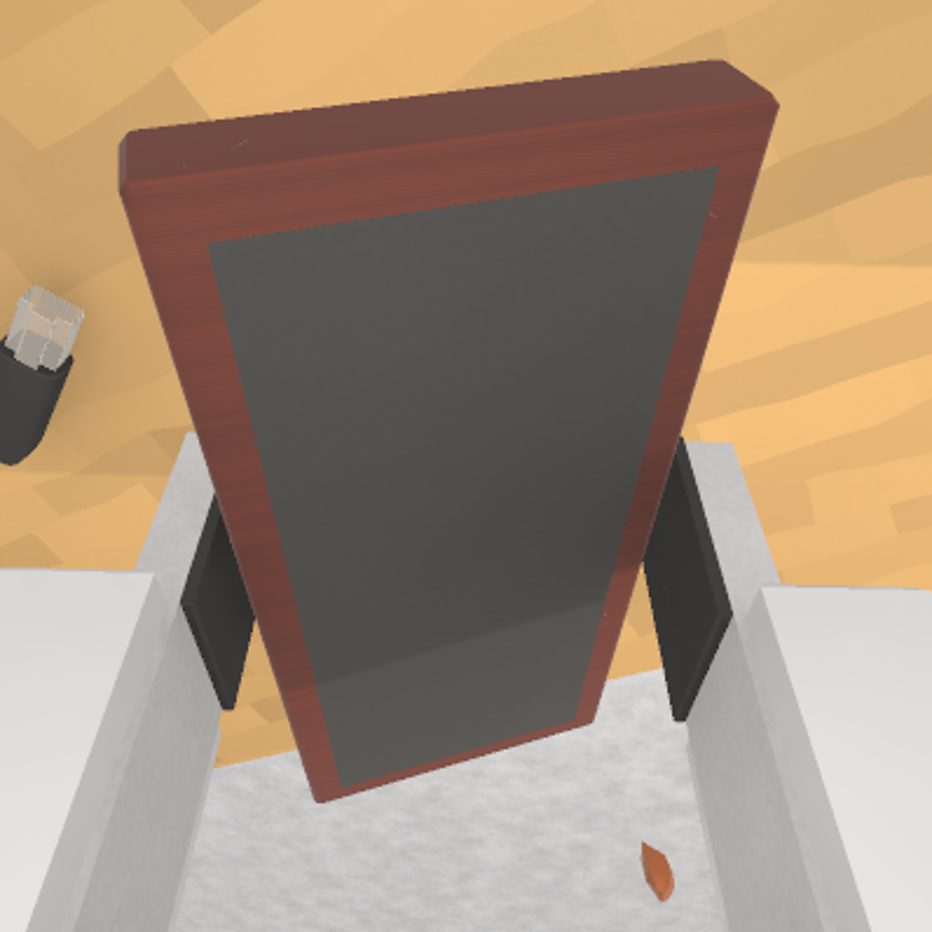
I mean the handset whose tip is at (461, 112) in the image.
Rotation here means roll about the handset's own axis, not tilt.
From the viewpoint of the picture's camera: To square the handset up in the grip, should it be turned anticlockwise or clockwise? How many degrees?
clockwise, 18°
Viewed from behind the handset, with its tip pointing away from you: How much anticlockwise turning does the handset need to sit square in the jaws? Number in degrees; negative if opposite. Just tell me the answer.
18
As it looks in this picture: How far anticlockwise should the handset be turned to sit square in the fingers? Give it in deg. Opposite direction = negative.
-18
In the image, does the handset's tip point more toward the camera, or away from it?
toward
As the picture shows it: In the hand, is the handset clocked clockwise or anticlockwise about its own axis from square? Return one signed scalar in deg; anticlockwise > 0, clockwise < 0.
18
